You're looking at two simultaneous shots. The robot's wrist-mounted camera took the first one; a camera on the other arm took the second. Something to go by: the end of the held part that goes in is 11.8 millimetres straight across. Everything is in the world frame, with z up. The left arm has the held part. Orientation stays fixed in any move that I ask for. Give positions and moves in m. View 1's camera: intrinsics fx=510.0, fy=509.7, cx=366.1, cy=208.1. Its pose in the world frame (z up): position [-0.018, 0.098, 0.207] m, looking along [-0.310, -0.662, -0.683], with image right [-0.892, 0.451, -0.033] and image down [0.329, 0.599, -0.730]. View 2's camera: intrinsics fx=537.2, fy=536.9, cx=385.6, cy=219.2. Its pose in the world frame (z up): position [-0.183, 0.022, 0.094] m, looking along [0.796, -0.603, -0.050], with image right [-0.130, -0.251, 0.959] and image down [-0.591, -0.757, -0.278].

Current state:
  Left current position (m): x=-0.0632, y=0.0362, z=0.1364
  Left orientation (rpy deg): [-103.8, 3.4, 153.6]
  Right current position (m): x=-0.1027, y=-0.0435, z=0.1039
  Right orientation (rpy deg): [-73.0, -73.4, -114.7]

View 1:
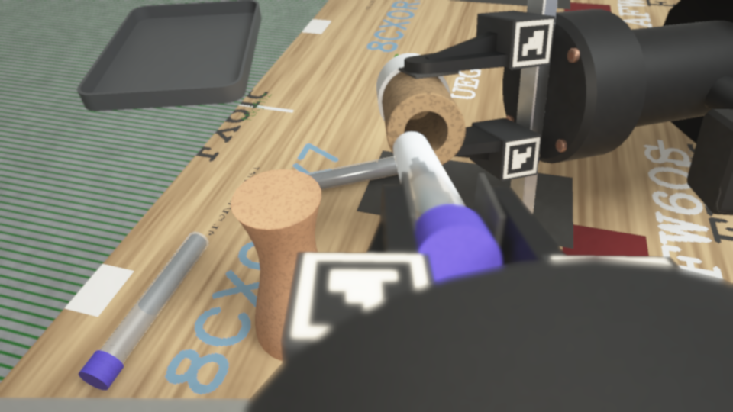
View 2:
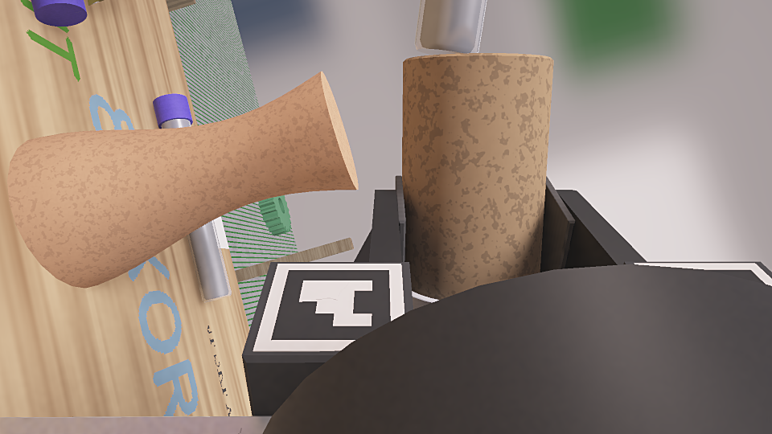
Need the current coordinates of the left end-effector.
x=-0.0632, y=0.0362, z=0.1364
